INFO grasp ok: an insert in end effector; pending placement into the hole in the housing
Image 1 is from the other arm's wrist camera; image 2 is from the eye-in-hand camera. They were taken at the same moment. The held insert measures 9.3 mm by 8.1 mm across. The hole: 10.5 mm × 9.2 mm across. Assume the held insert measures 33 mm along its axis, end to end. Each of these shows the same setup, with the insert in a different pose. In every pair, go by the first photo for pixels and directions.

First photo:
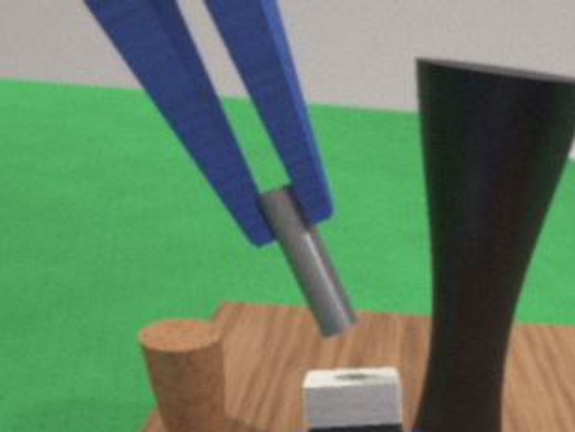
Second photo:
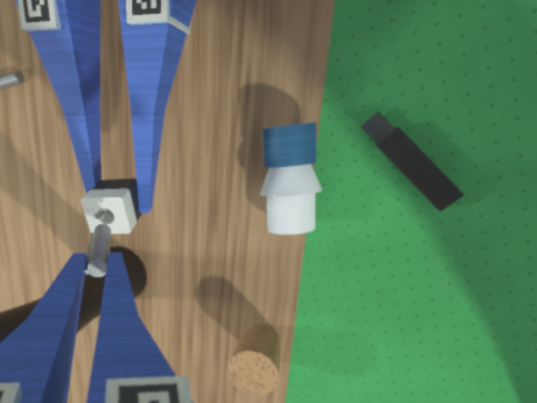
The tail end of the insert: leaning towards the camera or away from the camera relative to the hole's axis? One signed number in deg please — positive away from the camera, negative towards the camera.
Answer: -2

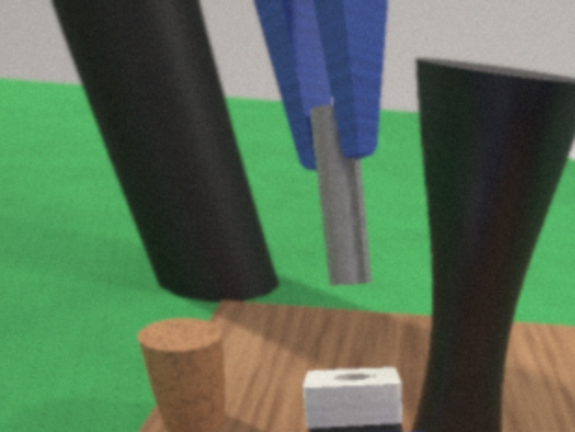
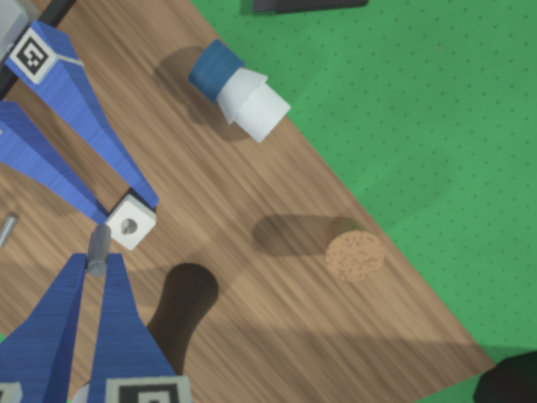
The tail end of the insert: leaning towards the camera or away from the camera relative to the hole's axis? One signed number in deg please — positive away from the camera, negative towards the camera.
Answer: 4
